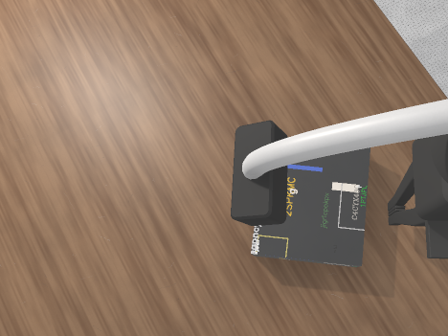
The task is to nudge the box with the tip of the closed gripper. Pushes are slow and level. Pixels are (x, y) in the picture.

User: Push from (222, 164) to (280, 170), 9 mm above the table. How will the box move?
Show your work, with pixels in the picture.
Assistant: In the picture, it goes mostly right.
The center of mass is at (311, 201).
The push's line passes above the center of mass.
Pushing right, above the center of mass, turns it clockwise.
Answer: It slides, and turns clockwise by about 5° (seen from above).
